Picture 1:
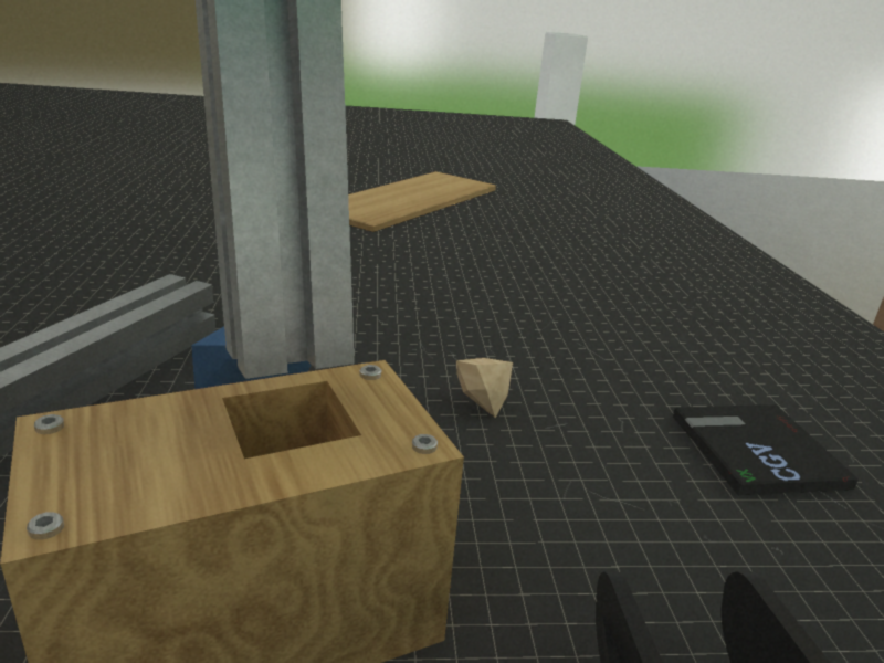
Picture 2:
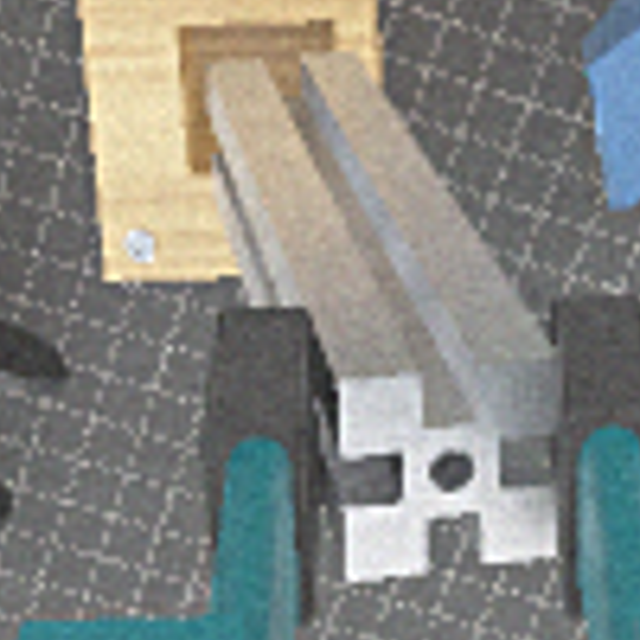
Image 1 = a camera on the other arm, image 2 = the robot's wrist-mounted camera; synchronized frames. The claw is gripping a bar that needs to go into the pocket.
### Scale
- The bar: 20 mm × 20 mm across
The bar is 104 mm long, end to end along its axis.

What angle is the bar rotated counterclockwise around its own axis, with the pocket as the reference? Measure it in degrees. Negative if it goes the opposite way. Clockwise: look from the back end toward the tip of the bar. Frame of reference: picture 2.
0
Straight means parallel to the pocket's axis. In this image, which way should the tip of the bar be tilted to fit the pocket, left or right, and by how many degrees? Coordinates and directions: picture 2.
Right, 11 degrees
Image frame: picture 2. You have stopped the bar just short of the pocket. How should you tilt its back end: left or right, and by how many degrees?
Left, 11°
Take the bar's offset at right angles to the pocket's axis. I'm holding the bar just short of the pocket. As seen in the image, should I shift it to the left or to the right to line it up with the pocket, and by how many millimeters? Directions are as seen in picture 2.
To the left, 4.1 mm
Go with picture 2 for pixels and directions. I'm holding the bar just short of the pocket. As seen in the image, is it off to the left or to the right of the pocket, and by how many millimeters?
To the right, 4.1 mm
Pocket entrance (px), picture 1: [289, 416]
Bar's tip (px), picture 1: [288, 356]
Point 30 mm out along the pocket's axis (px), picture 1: [285, 272]
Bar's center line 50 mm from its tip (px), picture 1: [270, 81]
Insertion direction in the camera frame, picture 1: [-0.07, 0.89, 0.44]
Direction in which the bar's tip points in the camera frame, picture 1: [0.00, 0.96, 0.28]
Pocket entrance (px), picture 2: [260, 99]
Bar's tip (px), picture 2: [284, 128]
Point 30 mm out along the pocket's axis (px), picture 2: [245, 166]
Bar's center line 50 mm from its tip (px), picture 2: [348, 259]
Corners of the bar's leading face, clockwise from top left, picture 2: [205, 63], [354, 50], [361, 191], [216, 206]
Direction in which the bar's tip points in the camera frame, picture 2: [-0.19, -0.38, 0.91]
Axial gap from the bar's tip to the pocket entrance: 11.1 mm
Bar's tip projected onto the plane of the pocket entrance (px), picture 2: [289, 105]
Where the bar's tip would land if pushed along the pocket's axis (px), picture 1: [289, 405]
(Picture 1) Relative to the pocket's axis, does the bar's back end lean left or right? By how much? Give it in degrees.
Left, 2°
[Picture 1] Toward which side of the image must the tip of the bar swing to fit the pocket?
Left
